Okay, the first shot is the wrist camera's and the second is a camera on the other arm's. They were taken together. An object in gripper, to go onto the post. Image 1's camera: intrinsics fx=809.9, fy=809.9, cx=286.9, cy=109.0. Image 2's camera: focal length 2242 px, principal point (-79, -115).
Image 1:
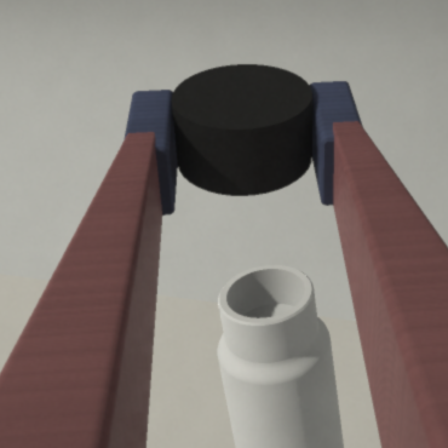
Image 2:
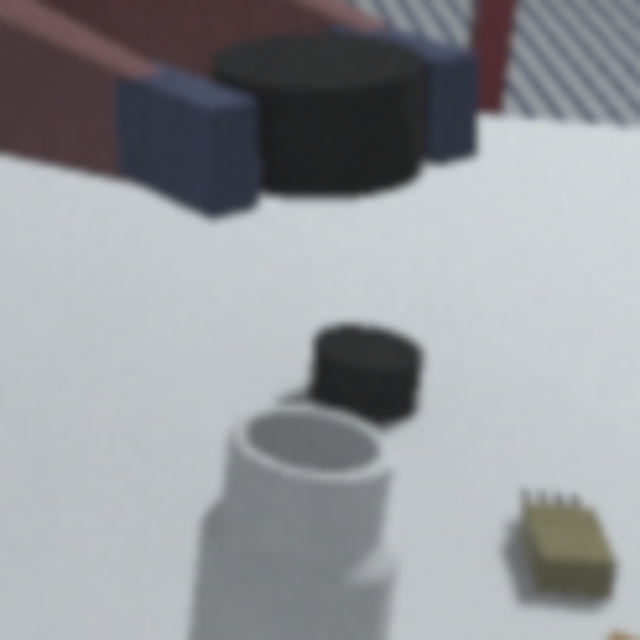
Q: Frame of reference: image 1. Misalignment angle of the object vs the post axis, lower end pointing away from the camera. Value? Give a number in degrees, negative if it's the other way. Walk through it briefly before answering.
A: If it were straight, the object would be seen about 63° from end-on
It's seen about 58° from end-on
Its rear end leans 63 - 58 = 5° closer to the camera, so its lower end points farther from the camera
Answer: +5
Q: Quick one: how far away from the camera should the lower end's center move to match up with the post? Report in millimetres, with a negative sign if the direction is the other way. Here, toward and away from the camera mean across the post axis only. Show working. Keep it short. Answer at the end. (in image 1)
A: Image 1: lower end at (245, 158), post at (265, 292)
Image 2: lower end at (318, 168), post at (311, 440)
Let g be the gap along the axis, d the offset away from image 1's camera, and s the offset to the right in image 1
s ≈ 0.2 mm
In image 1 it looks 25.6 mm out along the axis: 0.81 g + 0.59 d = 25.6
In image 2 it looks 33.0 mm out along the axis: 0.9 g - 0.32 d - 0.29 s = 33.0
Solving: g = 35.0 mm, d = -4.7 mm
Answer: +4.7
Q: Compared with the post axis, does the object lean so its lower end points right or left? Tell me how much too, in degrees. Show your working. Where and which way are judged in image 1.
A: Lower end at (245, 158)
10 mm back along its center line: (242, 113)
If it were straight, that would be at (237, 111)
The difference has a component of 5.0 px right
At about 5.33 px/mm, that's 5.0 / 5.33 = 0.9 mm
Its rear end leans asin(0.9 / 10) = 5° that way, so its lower end points left
Answer: 5° left
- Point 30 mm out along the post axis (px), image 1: (246, 170)
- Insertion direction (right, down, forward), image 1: [0.12, 0.91, 0.40]
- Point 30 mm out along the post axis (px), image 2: (338, 218)
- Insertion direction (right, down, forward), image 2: [-0.07, 0.97, 0.22]
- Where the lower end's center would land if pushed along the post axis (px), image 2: (288, 425)
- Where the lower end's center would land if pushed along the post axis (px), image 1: (268, 304)
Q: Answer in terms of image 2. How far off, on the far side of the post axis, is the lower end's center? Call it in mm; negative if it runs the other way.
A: +3.2
